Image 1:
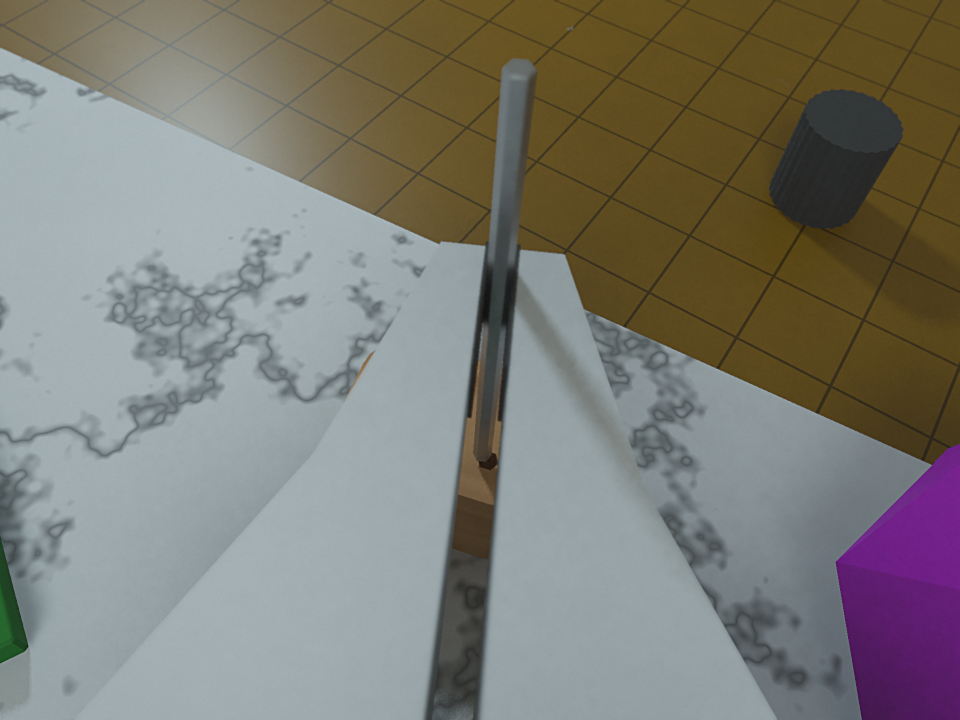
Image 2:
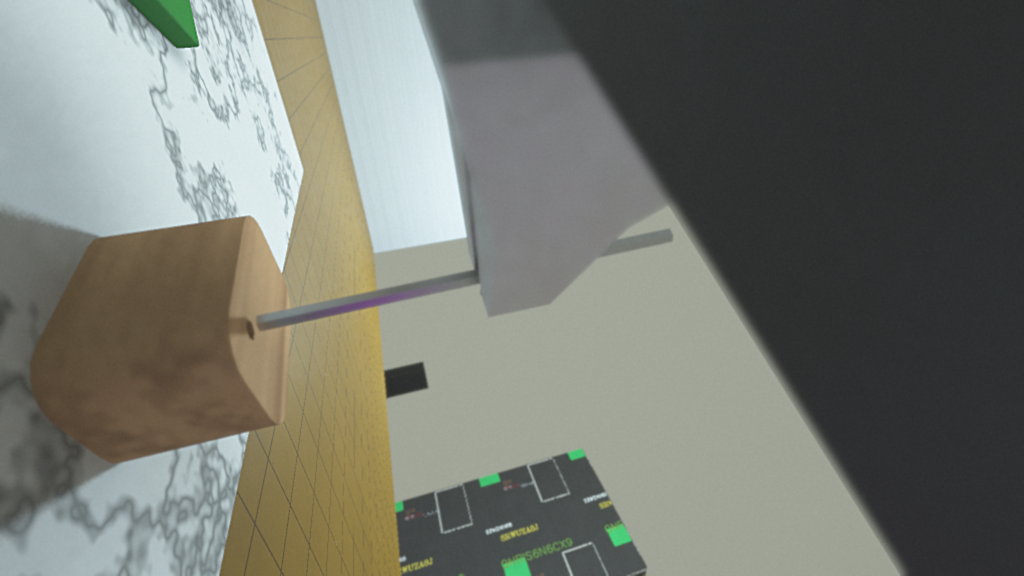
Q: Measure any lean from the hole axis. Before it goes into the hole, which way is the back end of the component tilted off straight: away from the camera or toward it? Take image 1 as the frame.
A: The back end is tilted 2° toward the camera.
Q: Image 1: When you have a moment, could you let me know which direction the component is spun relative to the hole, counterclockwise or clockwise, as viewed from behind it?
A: Counterclockwise
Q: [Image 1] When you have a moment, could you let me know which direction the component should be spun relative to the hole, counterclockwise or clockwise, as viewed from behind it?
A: Clockwise
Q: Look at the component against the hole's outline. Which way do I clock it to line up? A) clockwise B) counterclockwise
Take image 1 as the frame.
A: A
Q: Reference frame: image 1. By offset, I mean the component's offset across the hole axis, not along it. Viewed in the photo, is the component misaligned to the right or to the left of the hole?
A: Left
